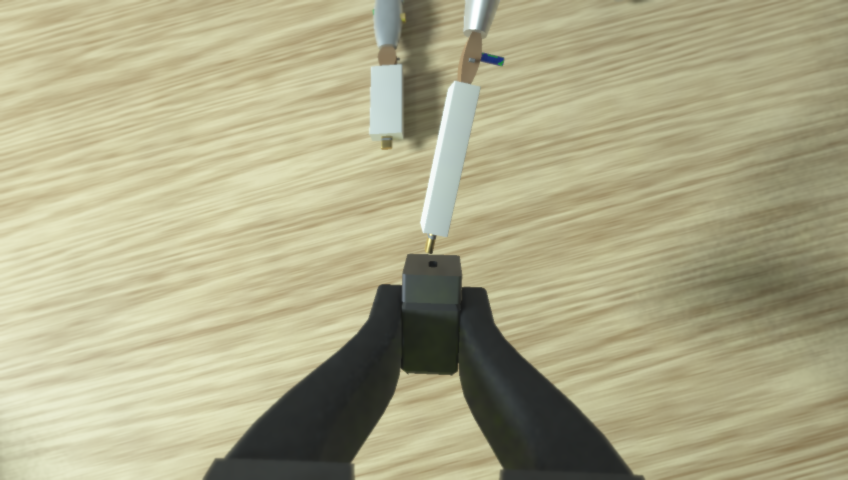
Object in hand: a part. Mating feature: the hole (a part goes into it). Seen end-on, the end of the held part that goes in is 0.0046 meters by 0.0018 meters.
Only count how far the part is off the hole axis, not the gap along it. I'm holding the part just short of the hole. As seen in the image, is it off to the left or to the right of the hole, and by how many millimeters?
To the left, 1.1 mm
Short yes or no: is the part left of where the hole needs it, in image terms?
Yes
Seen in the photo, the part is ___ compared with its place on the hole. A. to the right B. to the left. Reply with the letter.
B
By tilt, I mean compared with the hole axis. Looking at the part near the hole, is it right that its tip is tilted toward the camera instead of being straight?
Yes
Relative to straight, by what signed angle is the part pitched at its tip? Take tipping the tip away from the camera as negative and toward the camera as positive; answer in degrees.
+4°
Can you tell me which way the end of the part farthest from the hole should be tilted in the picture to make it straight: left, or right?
Left
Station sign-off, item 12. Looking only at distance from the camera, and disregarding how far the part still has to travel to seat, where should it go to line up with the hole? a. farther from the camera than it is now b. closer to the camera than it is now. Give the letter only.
b
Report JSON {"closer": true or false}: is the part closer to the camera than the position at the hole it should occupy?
{"closer": false}
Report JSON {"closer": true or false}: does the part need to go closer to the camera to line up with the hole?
{"closer": true}
